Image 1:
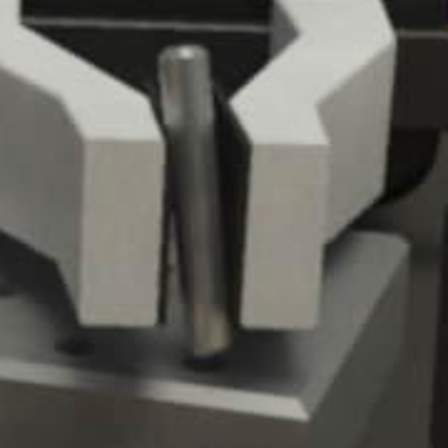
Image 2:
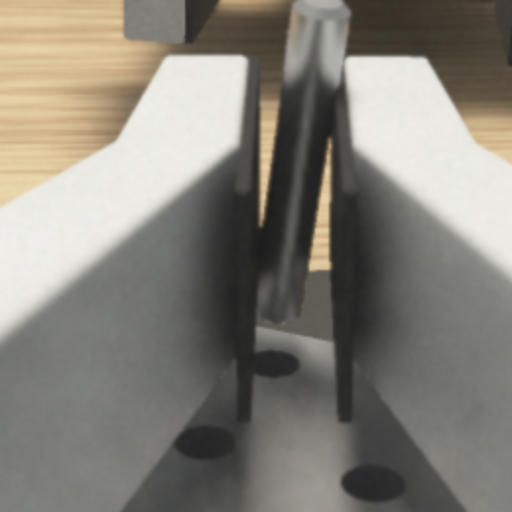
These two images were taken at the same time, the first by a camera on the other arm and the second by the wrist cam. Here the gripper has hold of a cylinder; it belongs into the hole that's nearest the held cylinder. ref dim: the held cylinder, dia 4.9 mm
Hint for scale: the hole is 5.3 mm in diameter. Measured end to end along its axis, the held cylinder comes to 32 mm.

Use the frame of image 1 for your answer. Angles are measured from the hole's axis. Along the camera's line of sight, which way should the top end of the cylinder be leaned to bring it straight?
Toward the camera
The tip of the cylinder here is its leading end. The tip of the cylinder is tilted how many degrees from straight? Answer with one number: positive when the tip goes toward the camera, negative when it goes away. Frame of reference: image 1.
+7°
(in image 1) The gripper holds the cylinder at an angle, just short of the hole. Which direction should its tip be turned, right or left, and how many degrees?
Left, 7 degrees
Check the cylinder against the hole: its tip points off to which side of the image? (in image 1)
Right
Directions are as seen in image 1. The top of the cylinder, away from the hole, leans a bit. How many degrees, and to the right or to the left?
7° to the left
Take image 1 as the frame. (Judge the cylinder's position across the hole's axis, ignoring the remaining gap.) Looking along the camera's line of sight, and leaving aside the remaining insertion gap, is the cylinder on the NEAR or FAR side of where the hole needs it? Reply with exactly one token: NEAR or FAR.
NEAR
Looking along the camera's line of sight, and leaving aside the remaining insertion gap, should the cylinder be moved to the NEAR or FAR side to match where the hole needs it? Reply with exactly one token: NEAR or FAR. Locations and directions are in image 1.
FAR
